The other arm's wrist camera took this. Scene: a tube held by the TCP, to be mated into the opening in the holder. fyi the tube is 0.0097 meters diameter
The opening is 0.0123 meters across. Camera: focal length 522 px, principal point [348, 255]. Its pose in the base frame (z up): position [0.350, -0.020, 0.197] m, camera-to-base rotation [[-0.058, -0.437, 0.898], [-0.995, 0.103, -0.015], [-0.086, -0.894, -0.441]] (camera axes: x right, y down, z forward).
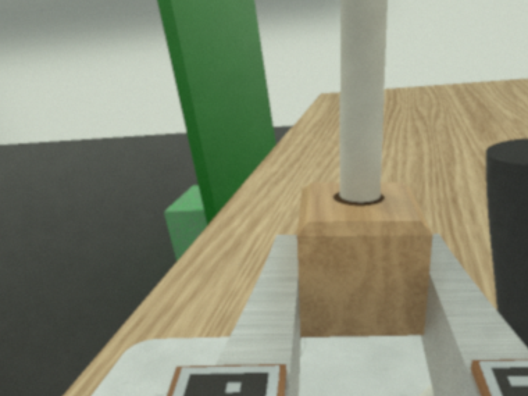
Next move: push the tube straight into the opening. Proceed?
No. Move the tube 1.2 mm nearer to the camera. Then guide it straight in.
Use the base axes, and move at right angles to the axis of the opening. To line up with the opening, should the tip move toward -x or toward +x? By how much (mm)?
-x, 1.1 mm
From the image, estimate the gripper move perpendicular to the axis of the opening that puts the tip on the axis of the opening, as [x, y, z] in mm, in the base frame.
[-1.1, 0.4, 0.0]
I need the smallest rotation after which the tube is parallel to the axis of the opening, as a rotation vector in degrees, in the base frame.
[0, 0, 0]
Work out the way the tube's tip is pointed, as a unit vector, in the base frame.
[-0.01, 0.10, -1.00]
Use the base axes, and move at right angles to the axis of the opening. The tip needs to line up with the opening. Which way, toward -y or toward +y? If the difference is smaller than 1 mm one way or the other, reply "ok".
ok
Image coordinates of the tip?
[360, 195]
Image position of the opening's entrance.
[358, 197]
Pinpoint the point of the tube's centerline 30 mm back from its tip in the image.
[362, 62]
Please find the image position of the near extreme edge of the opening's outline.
[358, 206]
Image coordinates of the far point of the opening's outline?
[358, 189]
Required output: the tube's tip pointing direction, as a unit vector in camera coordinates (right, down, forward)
[-0.01, 0.90, 0.43]
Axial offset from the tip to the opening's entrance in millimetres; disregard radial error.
0.2 mm
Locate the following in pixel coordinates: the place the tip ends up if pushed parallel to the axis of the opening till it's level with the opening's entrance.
[360, 195]
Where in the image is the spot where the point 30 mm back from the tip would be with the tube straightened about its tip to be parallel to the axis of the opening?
[362, 62]
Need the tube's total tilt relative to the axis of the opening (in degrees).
0°
